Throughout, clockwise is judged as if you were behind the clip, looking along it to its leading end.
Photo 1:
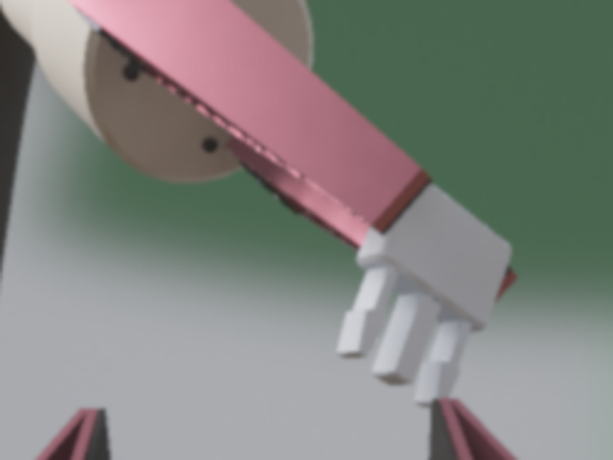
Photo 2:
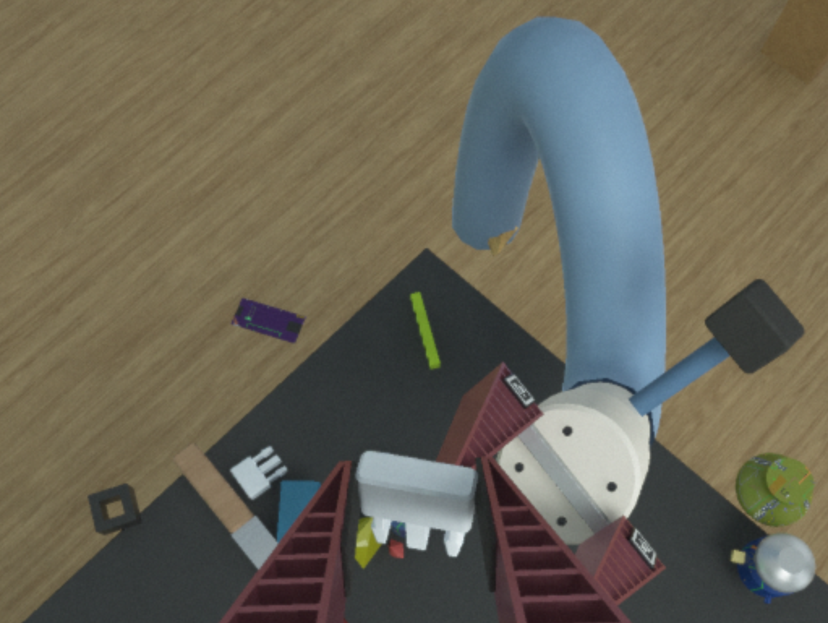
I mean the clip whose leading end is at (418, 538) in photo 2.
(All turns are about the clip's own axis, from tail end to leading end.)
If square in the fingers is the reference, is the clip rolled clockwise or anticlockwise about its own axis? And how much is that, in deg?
clockwise, 14°

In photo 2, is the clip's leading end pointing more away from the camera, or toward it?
away
